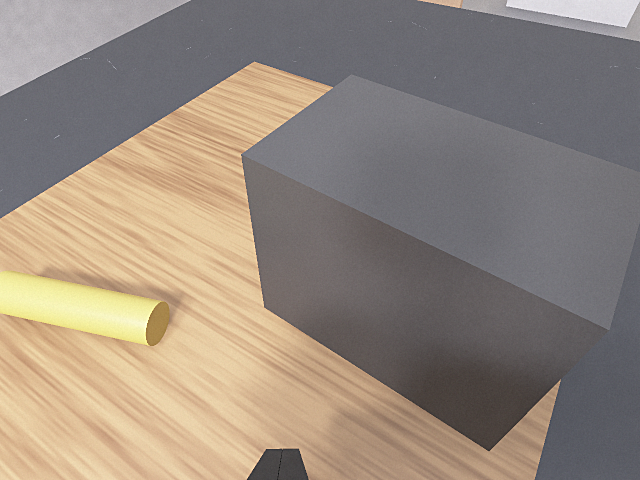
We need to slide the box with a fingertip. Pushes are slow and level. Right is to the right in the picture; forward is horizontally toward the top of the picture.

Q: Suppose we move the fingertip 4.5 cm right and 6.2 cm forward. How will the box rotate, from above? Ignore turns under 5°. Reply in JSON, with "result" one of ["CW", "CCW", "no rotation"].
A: {"result": "no rotation"}

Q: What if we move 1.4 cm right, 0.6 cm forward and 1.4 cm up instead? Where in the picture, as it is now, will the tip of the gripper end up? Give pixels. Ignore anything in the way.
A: [324, 425]

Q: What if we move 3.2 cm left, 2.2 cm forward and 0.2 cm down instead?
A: [201, 393]
